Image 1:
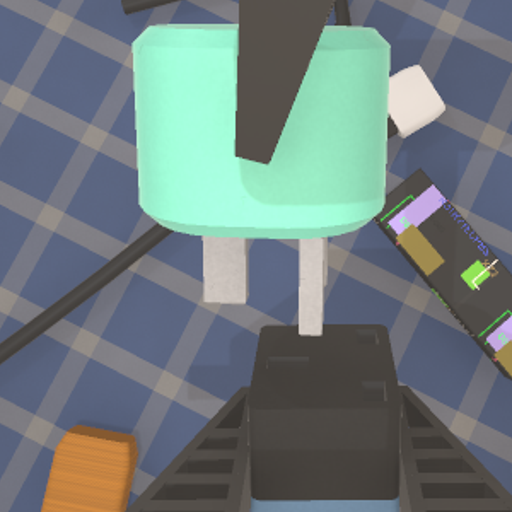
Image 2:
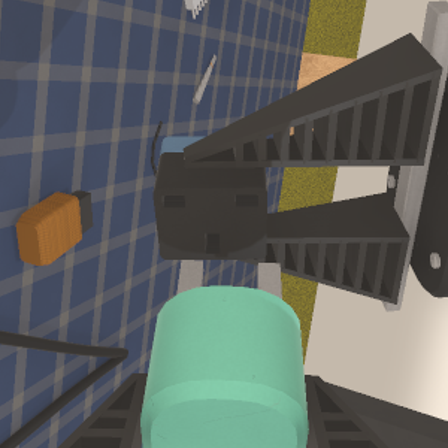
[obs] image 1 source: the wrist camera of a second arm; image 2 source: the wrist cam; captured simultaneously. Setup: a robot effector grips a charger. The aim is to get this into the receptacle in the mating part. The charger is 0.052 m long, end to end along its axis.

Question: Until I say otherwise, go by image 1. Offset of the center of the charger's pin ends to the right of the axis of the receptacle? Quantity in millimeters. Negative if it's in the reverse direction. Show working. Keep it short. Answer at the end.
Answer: Leading end at (265, 302), receptacle at (324, 362)
Gap along the axis ≈ 16.0 mm
Pushed straight in, it lands at (267, 376)
Its miss has a component of 57.0 px to the left
Scale that way ≈ 4.94 px/mm
Offset = 57.0 / 4.94 = 11.5 mm
So: -11.5
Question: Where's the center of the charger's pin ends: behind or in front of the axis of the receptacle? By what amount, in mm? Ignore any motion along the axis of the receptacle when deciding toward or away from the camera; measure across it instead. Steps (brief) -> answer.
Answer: Image 1: leading end at (265, 302), receptacle at (324, 362)
Image 2: leading end at (230, 289), receptacle at (211, 225)
Let g be the gap along the axis, d the offset away from image 1's camera, and s the offset to the right in image 1
s ≈ -11.5 mm
In image 1 it looks 11.2 mm out along the axis: 0.87 g + 0.49 d + 0.02 s = 11.2
In image 2 it looks 6.6 mm across the axis (right is positive): -0.99 d - 0.13 s = 6.6
Solving: g = 16.0 mm, d = -5.2 mm
So: 5.2 mm in front
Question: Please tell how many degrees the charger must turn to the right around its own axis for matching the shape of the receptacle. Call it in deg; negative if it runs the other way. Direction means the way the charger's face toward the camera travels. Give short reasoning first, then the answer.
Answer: Across its leading end, its midline runs from (206, 300) to (324, 304)
Matched to the receptacle, that would run from (205, 301) to (324, 302)
So it's rolled about 2° to the left
So: 2
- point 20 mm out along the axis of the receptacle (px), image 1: (323, 271)
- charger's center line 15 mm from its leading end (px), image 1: (265, 227)
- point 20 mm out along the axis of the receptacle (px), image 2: (208, 271)
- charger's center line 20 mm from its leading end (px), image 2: (227, 341)
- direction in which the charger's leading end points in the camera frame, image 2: [0.04, -0.57, 0.82]
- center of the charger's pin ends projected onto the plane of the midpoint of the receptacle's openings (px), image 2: (230, 252)
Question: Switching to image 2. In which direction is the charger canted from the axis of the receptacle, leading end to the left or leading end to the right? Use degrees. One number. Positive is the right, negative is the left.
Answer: 1
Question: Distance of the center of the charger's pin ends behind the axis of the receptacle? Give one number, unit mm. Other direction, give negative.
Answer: 11.0
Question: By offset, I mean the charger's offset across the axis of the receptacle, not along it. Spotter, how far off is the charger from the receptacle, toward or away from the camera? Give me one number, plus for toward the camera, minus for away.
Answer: -11.0 mm
